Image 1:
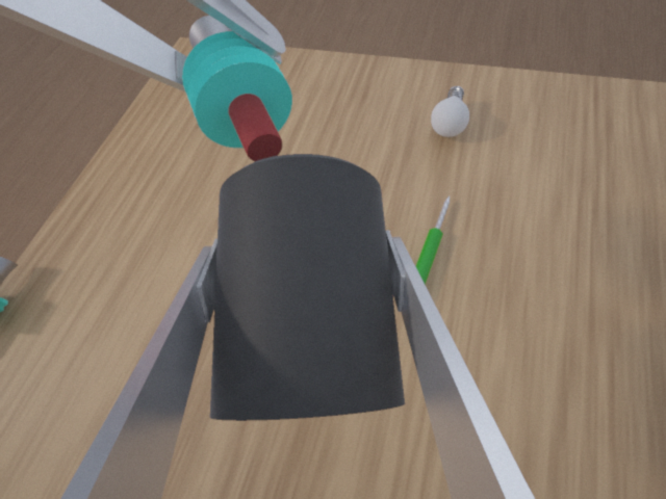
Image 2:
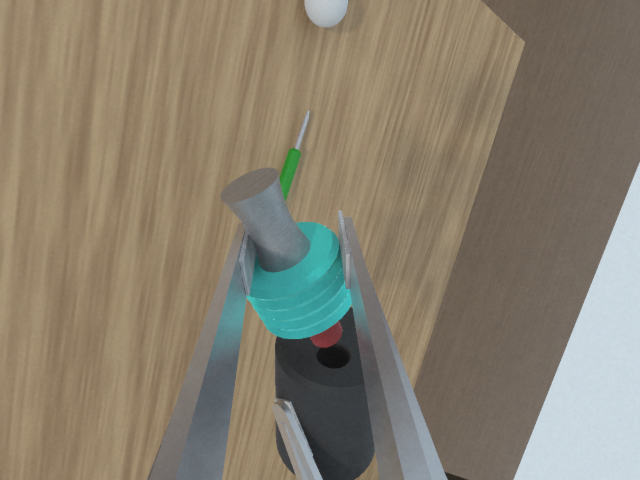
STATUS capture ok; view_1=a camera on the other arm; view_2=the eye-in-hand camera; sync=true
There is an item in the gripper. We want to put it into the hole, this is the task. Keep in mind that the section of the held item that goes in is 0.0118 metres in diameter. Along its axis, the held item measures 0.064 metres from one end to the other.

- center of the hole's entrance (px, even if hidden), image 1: (280, 187)
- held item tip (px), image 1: (265, 149)
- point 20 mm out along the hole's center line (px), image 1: (280, 130)
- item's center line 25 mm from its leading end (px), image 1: (241, 99)
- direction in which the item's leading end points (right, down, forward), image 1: [0.41, 0.79, -0.46]
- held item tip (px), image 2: (327, 334)
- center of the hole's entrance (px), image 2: (333, 354)
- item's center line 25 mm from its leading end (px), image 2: (302, 286)
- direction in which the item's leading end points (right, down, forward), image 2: [0.33, 0.77, 0.55]
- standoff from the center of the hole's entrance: 14 mm
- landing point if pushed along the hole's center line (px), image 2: (324, 360)
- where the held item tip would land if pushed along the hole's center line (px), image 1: (265, 188)
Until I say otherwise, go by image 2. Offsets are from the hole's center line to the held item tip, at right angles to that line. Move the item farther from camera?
Yes
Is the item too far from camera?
No
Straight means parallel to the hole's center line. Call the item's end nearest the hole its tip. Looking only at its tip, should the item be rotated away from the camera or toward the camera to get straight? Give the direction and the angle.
Toward the camera, 8.4°
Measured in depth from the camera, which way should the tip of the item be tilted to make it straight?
Toward the camera
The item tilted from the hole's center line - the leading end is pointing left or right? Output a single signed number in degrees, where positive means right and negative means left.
21.8
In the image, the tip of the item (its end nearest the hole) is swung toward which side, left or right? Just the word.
right
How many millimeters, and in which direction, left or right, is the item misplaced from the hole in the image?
3 mm, left
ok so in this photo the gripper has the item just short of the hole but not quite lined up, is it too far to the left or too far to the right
too far to the left
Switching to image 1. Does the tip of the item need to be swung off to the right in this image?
No.
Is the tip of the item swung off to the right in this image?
Yes.
